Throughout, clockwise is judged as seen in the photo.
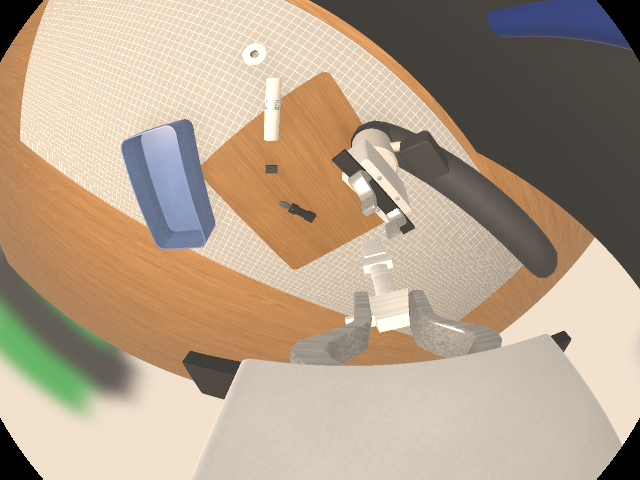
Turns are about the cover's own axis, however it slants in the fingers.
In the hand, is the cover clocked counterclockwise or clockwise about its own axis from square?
counterclockwise
